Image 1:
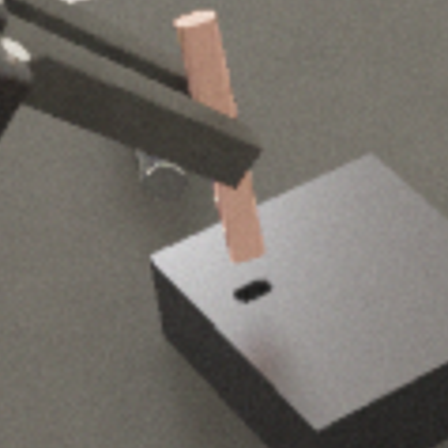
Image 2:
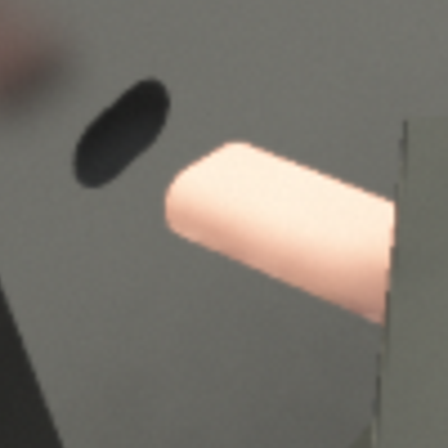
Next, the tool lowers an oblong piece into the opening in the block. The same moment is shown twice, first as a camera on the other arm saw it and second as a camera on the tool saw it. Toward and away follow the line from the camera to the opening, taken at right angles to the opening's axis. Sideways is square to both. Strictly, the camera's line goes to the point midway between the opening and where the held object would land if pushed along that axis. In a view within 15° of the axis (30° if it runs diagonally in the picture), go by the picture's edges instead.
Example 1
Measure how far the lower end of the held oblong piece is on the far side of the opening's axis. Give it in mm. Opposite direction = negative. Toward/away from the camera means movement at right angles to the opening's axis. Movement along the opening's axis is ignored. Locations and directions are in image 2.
0
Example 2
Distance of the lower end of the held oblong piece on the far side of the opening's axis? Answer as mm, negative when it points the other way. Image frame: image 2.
0
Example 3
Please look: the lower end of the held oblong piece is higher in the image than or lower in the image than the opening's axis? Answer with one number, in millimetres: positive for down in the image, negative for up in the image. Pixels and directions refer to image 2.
0
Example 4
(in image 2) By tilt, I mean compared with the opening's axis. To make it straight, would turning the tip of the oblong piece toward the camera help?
Yes
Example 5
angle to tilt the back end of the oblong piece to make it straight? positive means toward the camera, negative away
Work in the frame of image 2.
-9°
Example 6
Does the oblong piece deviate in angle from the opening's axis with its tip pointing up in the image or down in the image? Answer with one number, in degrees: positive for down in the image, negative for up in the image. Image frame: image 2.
4
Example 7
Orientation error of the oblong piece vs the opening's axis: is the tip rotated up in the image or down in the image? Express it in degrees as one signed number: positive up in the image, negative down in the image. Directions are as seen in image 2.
-4
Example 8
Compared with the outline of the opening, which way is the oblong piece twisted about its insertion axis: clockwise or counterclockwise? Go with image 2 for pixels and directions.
It's twisted clockwise.
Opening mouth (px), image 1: (253, 290)
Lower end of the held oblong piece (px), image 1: (247, 254)
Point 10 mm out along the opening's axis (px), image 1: (248, 249)
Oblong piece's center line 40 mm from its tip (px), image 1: (202, 54)
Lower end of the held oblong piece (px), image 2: (211, 189)
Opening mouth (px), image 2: (122, 133)
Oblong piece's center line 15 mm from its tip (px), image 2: (366, 254)
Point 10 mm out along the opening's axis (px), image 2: (226, 193)
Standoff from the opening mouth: 9 mm
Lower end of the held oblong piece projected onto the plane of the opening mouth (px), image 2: (119, 135)
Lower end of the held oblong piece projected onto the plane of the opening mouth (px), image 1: (252, 291)
